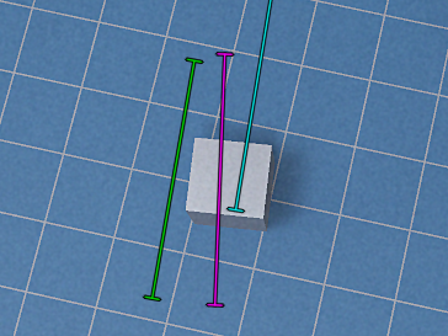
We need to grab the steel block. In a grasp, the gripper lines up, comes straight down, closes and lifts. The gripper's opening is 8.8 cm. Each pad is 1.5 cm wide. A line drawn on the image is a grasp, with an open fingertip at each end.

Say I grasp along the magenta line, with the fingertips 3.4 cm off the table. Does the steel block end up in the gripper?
No
